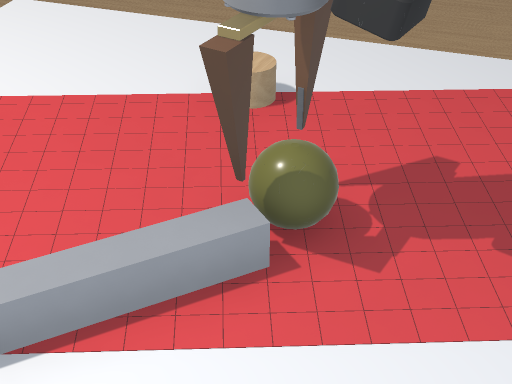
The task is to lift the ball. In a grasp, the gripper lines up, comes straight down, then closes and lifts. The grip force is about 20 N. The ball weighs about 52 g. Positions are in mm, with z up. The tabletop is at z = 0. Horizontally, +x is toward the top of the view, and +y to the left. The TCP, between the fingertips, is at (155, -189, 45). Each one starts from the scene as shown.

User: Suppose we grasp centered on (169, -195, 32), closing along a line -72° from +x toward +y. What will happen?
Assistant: A finger catches its edge, and pushes it aside.

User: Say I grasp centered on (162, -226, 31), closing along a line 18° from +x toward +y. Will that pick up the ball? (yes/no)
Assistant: no

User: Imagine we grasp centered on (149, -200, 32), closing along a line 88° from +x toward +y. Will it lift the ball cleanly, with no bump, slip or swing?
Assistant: Yes
